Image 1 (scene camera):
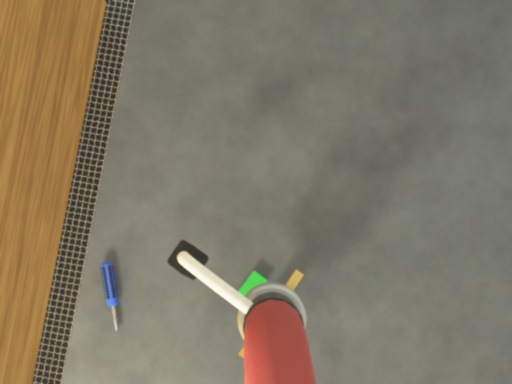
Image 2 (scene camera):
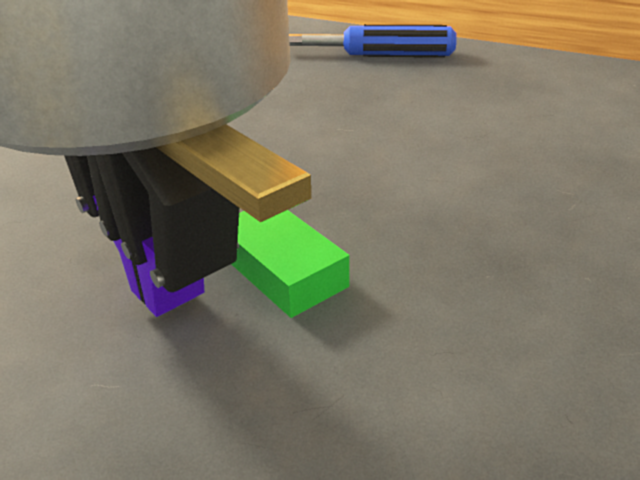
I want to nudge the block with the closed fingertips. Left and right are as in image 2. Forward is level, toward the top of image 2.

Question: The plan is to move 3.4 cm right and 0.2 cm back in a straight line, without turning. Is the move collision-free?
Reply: No
